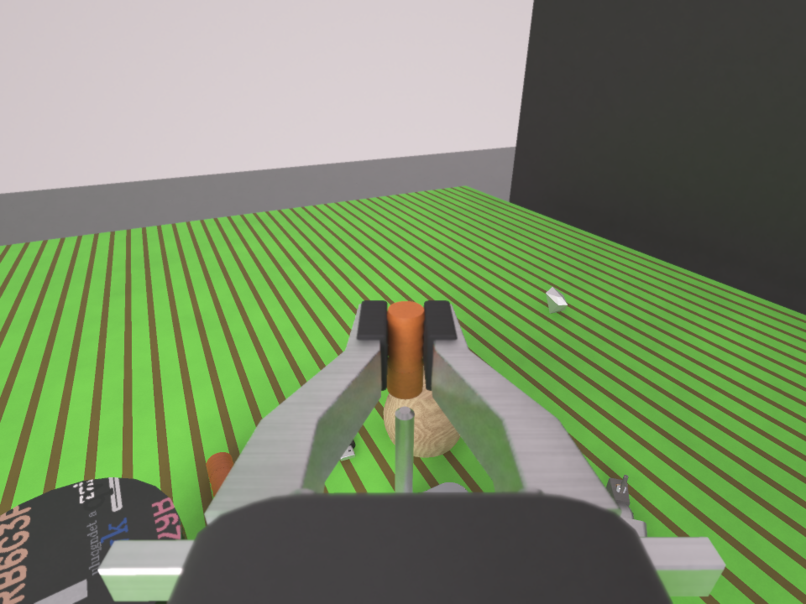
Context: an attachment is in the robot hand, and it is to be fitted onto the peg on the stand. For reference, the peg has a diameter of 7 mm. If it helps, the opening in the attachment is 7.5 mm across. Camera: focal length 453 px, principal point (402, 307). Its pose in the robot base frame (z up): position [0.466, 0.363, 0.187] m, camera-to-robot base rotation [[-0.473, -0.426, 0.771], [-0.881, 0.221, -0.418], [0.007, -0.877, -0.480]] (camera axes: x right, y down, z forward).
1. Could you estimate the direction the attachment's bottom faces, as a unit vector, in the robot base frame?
[0.00, 0.00, -1.00]

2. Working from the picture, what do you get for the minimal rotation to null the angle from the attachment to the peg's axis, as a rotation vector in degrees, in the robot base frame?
[0, 0, 0]

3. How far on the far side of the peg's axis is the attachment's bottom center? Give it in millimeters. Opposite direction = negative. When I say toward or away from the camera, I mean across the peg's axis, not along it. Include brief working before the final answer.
Bottom at (405, 388), peg at (404, 410)
Gap along the axis ≈ 8.6 mm
Pushed straight on, it lands at (404, 407)
Its miss has a component of 2.7 px further from the camera
Scale that way ≈ 1.9 px/mm
Offset = 2.7 / 1.9 = 1.4 mm
So: +1.4

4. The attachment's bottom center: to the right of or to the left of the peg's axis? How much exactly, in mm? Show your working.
Bottom at (405, 388), peg at (404, 410)
Gap along the axis ≈ 8.6 mm
Pushed straight on, it lands at (404, 407)
Its miss has a component of 0.1 px to the left
Scale that way ≈ 2.81 px/mm
Offset = 0.1 / 2.81 = 0.0 mm
So: 0.0 mm

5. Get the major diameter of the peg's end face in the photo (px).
11

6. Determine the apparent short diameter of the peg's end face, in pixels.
8

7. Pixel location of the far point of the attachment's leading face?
(405, 377)

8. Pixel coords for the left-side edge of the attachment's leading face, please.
(387, 388)

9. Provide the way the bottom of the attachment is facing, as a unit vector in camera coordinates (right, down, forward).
[-0.01, 0.88, 0.48]

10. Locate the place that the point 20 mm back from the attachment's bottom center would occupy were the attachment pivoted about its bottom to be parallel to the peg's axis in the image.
(405, 339)
